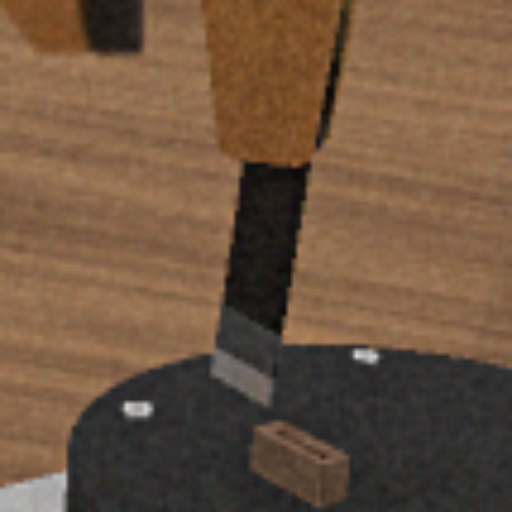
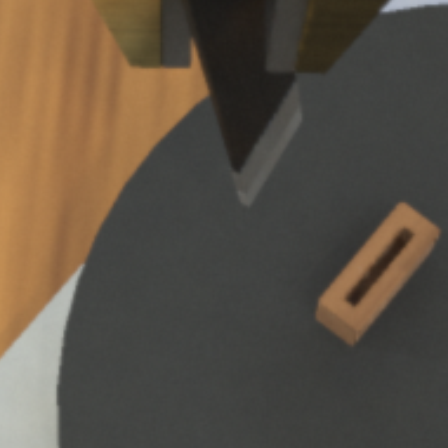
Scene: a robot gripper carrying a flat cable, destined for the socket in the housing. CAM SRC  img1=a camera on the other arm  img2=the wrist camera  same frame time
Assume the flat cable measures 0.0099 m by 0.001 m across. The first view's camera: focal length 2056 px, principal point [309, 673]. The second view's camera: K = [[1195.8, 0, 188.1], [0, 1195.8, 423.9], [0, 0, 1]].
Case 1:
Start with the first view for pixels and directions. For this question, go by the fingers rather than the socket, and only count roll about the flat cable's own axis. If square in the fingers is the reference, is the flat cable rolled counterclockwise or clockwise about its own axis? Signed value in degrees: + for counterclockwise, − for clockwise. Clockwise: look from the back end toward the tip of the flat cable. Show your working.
Across its tip, its midline runs from [213, 372] to [269, 405]
Square in the fingers, that would run from [203, 380] to [278, 398]
So it's rolled about 30° clockwise
So: -30
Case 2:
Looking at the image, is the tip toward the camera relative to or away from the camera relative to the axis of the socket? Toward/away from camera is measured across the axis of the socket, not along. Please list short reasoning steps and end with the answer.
The first view: tip at [241, 389], socket at [301, 442]
The second view: tip at [271, 161], socket at [380, 265]
Let g be the gap along the axis, d the offset away from the first view's camera, and s the offset to the right in the first view
s ≈ -8.6 mm
In the first view it looks 6.0 mm out along the axis: 0.92 g + 0.39 d + 0.01 s = 6.0
In the second view it looks -13.6 mm across the axis (right is positive): 0.86 d + 0.5 s = -13.6
Solving: g = 11.2 mm, d = -10.8 mm
So: Toward
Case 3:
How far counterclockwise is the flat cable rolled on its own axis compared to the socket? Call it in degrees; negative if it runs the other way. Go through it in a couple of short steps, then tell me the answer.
Across its tip, its midline runs from [213, 372] to [269, 405]
Matched to the socket, that would run from [217, 371] to [265, 406]
So it's rolled about 8° counterclockwise
So: 8
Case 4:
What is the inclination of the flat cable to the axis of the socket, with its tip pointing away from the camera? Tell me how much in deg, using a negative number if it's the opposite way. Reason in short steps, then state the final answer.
If it were straight, the flat cable would be seen about 68° from end-on
It's seen about 62° from end-on
Its back end leans 68 - 62 = 6° toward the camera, so its tip points away from the camera
So: 6
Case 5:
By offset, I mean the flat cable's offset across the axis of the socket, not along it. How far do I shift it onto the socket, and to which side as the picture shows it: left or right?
8.6 mm to the right
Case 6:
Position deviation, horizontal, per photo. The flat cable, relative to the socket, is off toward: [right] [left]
Left
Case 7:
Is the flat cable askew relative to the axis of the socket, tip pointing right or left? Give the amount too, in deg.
Left, 4°
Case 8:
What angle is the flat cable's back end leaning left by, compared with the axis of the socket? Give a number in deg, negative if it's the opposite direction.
-4
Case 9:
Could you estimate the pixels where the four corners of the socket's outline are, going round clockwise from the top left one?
[272, 430], [280, 428], [331, 455], [323, 457]
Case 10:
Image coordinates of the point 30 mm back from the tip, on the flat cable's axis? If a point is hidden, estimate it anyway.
[275, 167]
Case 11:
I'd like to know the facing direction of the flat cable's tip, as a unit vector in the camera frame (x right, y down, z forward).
[-0.16, 0.80, 0.58]
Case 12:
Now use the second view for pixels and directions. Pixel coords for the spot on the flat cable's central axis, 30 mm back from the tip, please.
[244, 26]
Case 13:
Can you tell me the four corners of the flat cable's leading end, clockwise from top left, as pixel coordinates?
[293, 115], [302, 120], [249, 206], [240, 201]
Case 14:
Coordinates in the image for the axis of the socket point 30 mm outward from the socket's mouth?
[427, 146]
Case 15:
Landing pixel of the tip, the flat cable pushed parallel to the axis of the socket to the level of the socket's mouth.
[267, 203]
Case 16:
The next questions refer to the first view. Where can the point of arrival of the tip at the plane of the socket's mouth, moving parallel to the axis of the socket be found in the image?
[234, 468]
